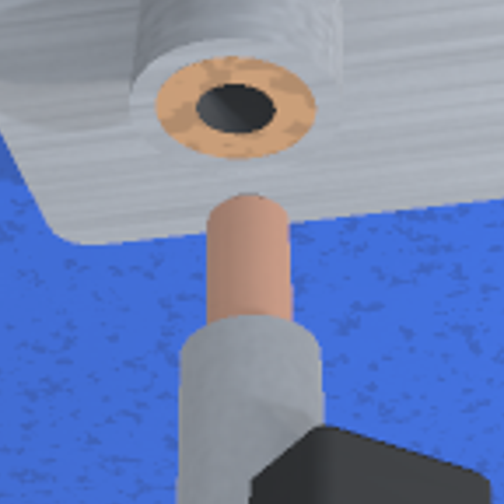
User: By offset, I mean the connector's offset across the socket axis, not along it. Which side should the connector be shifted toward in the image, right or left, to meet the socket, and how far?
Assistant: Left, 1.2 mm

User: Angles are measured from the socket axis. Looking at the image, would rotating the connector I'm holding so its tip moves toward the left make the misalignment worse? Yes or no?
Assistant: Yes

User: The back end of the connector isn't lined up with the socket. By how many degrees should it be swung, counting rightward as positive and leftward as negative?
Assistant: -3°

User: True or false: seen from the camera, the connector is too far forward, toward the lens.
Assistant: True

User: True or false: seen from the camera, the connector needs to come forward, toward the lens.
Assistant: False

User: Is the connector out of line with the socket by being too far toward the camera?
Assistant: Yes

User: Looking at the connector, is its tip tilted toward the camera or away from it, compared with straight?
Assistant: away

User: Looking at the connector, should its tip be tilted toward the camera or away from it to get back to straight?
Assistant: toward
